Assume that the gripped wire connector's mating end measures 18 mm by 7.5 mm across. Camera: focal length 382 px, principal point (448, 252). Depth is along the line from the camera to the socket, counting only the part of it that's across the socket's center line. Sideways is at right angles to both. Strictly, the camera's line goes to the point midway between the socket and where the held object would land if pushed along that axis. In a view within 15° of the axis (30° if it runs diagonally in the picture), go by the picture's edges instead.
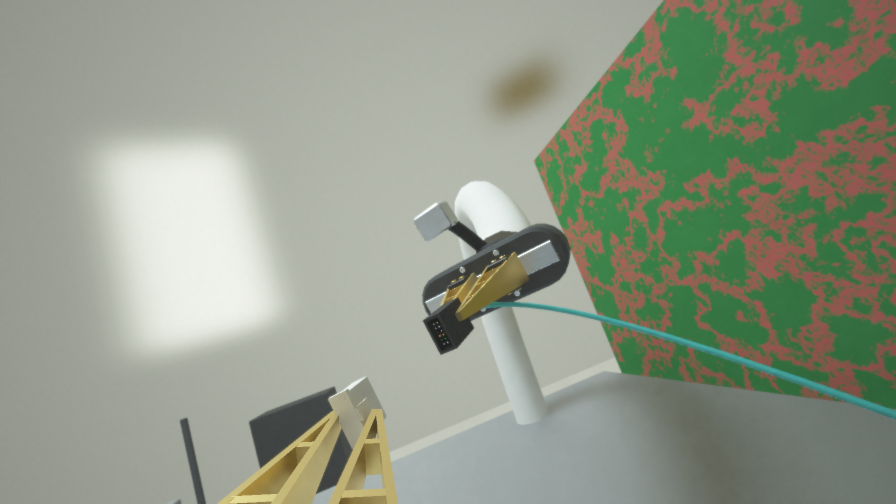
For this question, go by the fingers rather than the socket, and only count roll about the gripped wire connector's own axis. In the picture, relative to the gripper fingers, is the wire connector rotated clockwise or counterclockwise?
It's rotated counterclockwise.
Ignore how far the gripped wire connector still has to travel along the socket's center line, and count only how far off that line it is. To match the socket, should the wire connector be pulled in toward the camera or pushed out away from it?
Pulled in
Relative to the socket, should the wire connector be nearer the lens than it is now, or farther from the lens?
Nearer
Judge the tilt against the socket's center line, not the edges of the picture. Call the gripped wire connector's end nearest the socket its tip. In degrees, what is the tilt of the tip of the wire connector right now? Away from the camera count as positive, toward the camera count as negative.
+12°
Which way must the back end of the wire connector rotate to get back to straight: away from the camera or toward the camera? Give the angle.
Away from the camera, 12°
